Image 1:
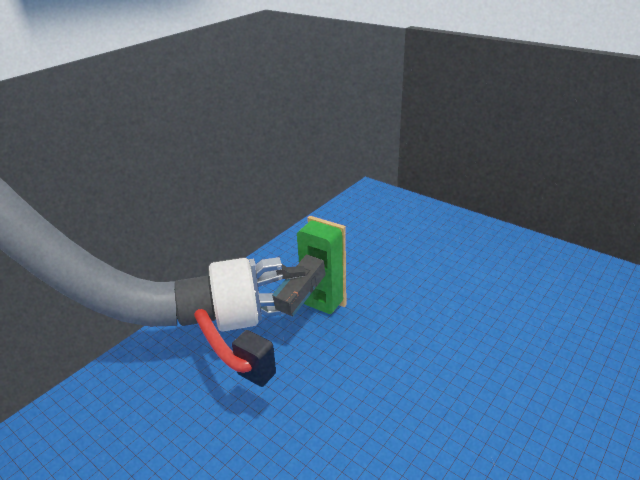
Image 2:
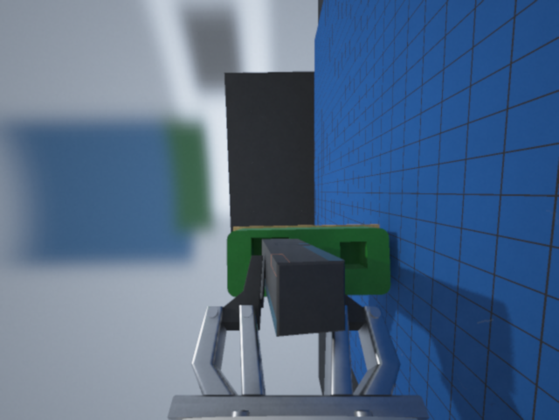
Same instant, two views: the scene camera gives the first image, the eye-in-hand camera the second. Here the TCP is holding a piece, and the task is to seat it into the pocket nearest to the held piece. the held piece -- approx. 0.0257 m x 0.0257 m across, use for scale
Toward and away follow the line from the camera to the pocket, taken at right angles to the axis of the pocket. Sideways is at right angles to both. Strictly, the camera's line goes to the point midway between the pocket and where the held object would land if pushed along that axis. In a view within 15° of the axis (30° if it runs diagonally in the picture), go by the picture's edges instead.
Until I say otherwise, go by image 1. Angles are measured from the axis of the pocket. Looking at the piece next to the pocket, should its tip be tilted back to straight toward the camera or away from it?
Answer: Its tip should be tilted back away from the camera.

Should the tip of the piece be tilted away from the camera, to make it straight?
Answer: Yes

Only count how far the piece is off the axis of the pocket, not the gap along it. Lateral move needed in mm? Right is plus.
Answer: -4.9 mm

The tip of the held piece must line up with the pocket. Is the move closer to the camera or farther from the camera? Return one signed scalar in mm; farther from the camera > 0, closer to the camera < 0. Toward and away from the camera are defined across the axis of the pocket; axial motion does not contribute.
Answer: -5.1

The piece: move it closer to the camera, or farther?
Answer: Closer

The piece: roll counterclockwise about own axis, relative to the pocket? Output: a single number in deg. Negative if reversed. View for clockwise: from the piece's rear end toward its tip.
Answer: -1
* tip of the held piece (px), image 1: (316, 264)
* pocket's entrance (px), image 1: (317, 257)
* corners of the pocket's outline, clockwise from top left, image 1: (307, 245), (326, 251), (327, 270), (308, 263)
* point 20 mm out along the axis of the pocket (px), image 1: (308, 266)
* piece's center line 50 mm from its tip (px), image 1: (294, 290)
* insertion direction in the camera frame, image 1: [0.52, -0.50, 0.69]
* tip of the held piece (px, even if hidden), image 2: (279, 256)
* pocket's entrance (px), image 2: (270, 256)
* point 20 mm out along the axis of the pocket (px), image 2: (269, 262)
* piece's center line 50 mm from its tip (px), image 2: (295, 276)
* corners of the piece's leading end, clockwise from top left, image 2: (263, 240), (295, 239), (295, 272), (263, 273)
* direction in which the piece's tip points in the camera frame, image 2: [-0.15, 0.03, 0.99]
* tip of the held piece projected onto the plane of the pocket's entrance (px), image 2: (279, 255)
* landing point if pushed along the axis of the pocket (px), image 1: (318, 262)

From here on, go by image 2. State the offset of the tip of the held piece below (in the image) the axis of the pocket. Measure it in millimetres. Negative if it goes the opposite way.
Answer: -1.0
